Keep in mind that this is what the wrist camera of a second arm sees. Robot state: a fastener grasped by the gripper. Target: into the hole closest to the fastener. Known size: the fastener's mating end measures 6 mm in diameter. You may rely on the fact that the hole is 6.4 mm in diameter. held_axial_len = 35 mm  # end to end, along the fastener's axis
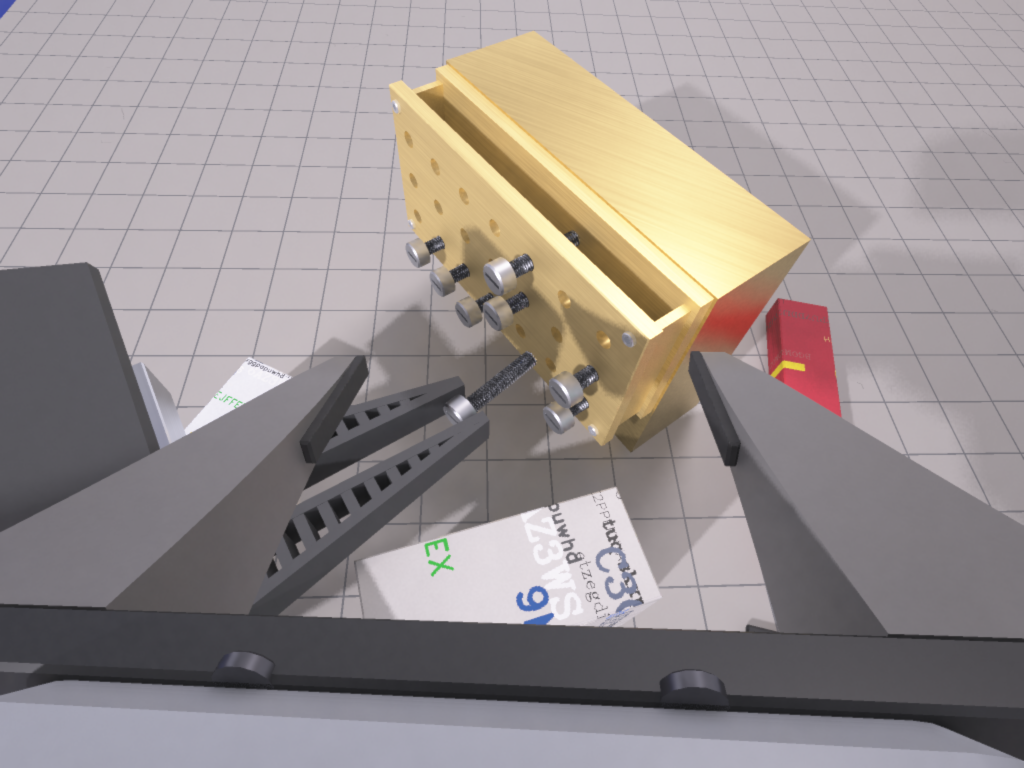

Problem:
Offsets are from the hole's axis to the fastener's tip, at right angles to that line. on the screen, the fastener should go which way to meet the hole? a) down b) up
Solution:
b
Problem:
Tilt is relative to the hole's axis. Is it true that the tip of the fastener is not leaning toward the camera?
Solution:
Yes
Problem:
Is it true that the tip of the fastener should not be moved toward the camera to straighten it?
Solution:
No
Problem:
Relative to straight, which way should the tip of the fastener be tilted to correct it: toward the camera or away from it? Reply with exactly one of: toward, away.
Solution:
toward
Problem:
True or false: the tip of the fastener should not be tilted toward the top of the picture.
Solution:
True
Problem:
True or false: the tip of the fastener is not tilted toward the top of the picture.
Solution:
False
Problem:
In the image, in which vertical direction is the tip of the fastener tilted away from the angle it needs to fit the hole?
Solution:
Up
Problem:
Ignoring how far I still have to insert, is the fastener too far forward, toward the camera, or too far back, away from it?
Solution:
It's too far back.
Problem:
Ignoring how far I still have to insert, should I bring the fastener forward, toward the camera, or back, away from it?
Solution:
I should bring it forward.
